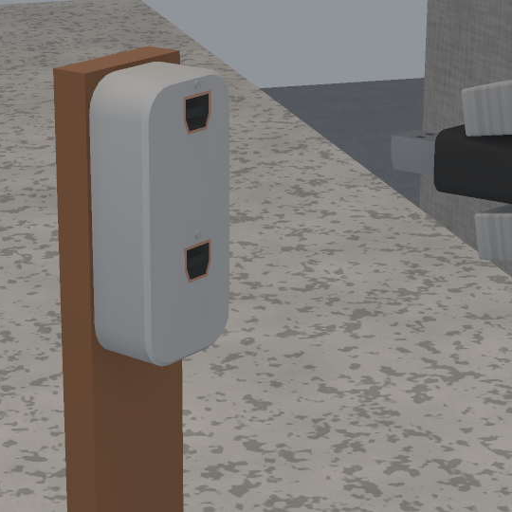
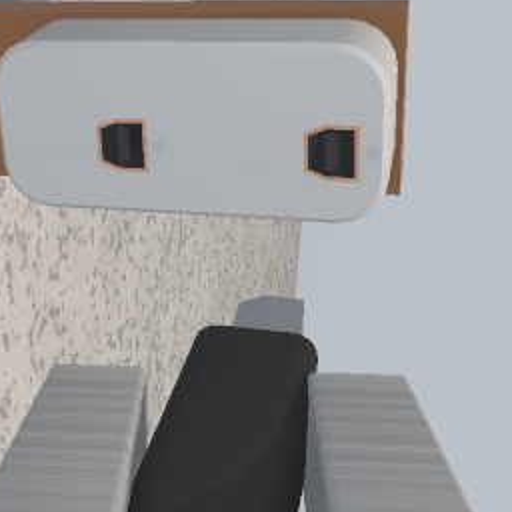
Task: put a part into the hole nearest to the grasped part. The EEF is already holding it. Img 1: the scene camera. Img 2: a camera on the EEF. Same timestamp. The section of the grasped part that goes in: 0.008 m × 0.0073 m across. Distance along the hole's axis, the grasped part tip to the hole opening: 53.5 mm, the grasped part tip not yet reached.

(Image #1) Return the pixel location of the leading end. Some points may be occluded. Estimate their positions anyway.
[401, 149]
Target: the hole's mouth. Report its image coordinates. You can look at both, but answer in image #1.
[197, 112]
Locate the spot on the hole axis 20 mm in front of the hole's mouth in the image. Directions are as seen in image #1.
[267, 125]
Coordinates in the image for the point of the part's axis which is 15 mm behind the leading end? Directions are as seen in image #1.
[464, 159]
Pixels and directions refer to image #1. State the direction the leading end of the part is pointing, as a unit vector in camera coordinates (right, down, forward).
[-0.69, -0.17, 0.71]
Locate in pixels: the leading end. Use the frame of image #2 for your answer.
[271, 326]
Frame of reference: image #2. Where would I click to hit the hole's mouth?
[331, 153]
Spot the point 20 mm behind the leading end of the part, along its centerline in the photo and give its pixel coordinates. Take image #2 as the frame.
[242, 423]
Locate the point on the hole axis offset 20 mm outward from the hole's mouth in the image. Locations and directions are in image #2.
[315, 202]
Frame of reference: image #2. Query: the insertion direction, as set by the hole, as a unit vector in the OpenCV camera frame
[0.28, -0.40, 0.87]
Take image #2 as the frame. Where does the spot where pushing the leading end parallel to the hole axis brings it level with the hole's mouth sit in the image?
[327, 159]
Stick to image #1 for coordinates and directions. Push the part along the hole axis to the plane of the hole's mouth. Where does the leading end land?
[200, 114]
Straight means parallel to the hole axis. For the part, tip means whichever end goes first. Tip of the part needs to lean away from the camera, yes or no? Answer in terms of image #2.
No
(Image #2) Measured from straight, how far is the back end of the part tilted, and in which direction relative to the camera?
3°, toward the camera
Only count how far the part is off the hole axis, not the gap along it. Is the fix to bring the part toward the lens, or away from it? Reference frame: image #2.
Toward the lens, 1.2 mm.
